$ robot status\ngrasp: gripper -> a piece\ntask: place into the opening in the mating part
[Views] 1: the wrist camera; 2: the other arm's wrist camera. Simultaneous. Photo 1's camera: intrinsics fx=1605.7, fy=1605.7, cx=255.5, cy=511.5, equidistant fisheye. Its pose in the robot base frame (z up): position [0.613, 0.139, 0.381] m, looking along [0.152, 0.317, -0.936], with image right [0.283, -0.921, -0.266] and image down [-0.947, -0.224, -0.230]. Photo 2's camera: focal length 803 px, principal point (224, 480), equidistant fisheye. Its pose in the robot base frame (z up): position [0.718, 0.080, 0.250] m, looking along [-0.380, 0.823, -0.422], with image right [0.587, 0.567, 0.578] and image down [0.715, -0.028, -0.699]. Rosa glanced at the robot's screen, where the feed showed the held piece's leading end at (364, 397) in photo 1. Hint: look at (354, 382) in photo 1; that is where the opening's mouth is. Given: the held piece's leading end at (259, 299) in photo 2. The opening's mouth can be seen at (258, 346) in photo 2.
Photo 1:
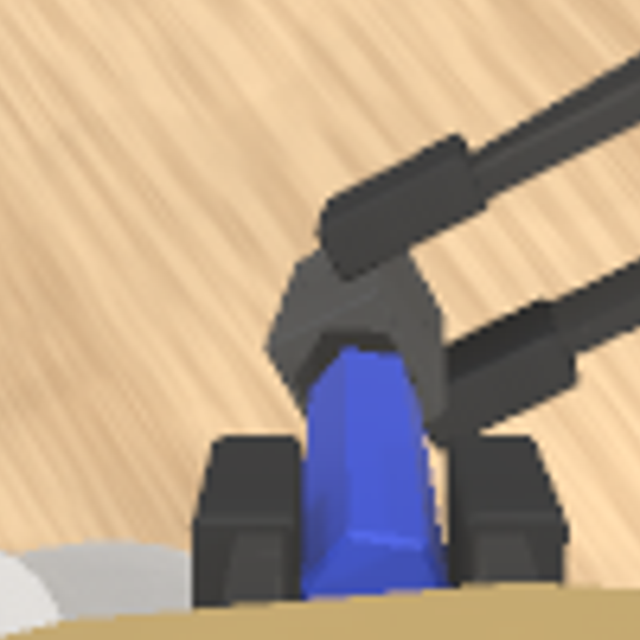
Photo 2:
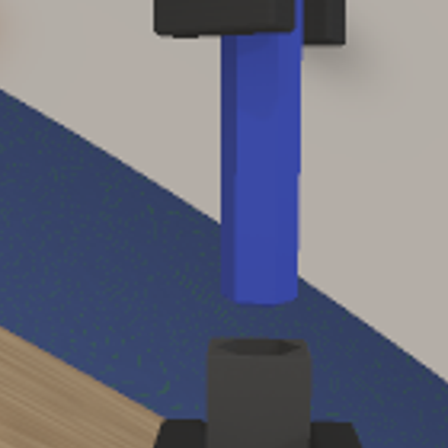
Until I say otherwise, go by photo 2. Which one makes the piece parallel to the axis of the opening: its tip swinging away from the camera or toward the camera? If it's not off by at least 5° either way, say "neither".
neither

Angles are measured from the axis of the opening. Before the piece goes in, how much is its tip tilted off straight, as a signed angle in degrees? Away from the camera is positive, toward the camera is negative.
+4°

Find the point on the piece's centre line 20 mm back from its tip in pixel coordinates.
(260, 172)

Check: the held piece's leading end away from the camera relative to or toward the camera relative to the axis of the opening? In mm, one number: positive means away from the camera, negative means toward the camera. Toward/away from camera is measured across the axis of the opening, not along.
-1.7

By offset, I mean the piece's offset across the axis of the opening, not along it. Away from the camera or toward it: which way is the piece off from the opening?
toward

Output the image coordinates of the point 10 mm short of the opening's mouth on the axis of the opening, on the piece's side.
(259, 285)

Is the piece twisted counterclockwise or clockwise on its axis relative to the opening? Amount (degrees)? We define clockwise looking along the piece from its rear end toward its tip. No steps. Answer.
7° clockwise

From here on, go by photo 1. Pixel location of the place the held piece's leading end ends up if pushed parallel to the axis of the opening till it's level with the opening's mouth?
(368, 376)

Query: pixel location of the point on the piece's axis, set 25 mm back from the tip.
(369, 472)

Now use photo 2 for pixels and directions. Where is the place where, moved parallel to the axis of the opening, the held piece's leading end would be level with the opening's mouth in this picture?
(258, 348)

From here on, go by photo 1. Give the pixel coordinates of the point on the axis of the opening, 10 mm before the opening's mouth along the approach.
(349, 409)

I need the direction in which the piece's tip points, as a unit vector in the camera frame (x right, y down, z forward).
[0.05, -0.34, 0.94]
